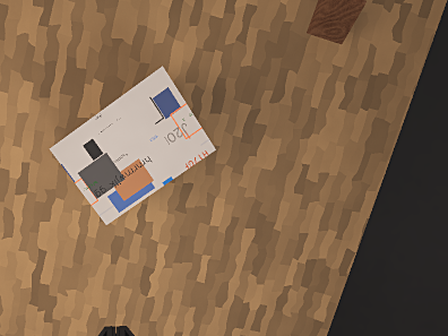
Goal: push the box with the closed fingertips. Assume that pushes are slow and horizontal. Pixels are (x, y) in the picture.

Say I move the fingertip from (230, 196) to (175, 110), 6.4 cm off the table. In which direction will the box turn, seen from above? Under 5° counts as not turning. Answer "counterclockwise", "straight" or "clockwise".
counterclockwise
